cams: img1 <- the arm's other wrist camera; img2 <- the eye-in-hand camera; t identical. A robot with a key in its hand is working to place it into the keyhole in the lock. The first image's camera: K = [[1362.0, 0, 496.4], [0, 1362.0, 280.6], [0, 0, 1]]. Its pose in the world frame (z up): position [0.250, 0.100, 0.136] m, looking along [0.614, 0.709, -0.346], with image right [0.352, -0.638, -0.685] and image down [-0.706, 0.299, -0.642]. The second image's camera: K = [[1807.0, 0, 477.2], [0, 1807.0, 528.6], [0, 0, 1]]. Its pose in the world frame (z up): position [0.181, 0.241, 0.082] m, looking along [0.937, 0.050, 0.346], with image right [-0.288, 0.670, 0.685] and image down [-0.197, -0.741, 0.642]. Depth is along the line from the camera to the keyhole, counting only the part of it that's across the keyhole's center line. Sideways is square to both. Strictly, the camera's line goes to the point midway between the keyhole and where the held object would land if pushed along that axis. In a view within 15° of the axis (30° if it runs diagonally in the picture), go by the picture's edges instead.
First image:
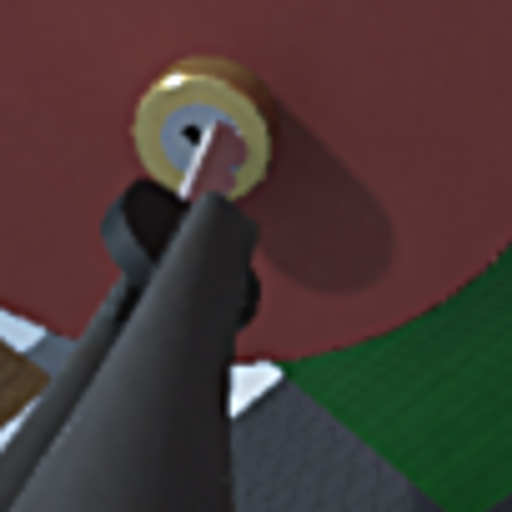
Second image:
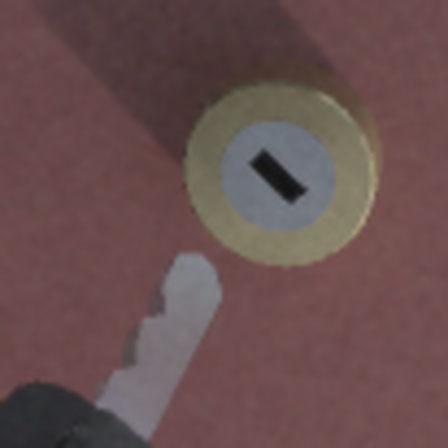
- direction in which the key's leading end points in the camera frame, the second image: [0.13, -0.57, 0.81]

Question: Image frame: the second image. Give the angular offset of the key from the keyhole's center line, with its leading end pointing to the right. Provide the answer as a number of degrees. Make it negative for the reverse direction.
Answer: +3

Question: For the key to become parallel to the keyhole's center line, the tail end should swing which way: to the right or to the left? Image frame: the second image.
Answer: right
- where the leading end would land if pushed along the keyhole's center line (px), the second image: (216, 230)
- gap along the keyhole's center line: 10.6 mm
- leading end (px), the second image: (200, 268)

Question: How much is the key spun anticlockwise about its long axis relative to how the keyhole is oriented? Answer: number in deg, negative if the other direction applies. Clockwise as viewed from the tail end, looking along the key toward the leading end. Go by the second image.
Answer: 0

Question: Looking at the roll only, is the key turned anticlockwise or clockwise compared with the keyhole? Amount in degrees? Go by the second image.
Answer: 0°
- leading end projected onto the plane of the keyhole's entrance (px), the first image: (245, 104)

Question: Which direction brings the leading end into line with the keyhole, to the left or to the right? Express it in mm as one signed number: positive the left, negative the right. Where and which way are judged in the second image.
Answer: -3.7

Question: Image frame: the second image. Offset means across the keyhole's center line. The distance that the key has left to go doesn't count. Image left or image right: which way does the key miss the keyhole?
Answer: Image left
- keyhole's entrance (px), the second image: (278, 177)
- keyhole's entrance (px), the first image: (202, 142)

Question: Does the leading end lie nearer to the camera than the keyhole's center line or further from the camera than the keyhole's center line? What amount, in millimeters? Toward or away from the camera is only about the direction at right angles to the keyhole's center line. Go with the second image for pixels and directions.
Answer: further, 8.4 mm
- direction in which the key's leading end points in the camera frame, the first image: [-0.06, -0.43, 0.90]
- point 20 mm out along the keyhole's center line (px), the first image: (169, 203)
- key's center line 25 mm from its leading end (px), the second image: (131, 394)
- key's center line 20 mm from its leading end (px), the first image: (210, 186)

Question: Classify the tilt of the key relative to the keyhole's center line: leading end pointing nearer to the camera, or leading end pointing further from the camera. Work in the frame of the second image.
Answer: nearer
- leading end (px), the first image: (230, 134)

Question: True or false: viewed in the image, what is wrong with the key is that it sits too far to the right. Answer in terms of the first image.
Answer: True

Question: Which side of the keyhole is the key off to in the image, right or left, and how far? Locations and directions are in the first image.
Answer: Right, 2.9 mm
